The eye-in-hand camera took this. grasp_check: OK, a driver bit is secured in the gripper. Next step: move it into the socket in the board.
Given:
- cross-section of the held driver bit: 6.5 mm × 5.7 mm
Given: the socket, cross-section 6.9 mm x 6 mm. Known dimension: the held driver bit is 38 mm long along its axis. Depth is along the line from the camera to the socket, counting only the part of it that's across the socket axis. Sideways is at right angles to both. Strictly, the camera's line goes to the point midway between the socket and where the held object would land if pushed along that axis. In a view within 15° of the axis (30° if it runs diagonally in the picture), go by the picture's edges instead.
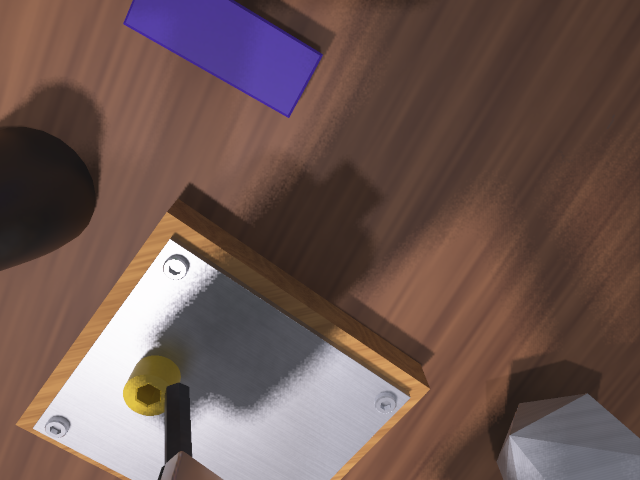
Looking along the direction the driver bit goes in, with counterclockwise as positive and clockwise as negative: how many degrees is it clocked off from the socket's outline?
-7.6°
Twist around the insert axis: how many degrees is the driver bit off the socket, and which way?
7.6°, clockwise
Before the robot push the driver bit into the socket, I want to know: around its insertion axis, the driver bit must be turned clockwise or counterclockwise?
Counterclockwise
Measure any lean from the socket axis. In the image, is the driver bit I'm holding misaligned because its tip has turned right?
No
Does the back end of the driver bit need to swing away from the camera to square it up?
No
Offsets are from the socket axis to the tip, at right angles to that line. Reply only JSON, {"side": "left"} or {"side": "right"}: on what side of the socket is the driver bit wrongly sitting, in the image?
{"side": "right"}
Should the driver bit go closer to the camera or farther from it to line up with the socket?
Farther
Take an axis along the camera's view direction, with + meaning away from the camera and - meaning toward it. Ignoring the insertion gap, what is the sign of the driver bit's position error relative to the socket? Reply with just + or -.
-
